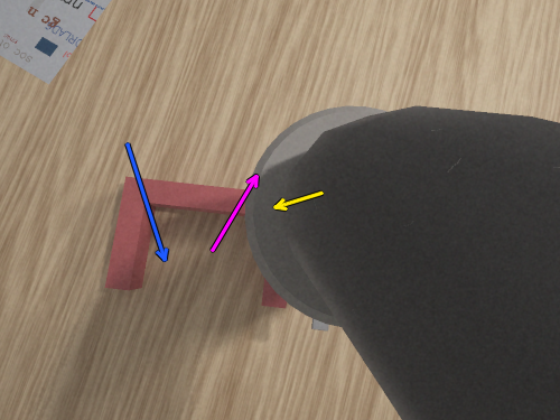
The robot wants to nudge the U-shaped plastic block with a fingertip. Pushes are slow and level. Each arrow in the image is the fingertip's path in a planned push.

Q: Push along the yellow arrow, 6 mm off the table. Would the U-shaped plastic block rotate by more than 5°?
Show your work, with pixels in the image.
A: The push goes from (321, 193) to (275, 207).
In the image, it goes mostly left.
The center of mass is at (209, 225).
The push's line passes through the center of mass.
Pushing left, through the center of mass, slides it with almost no turn.
Answer: No
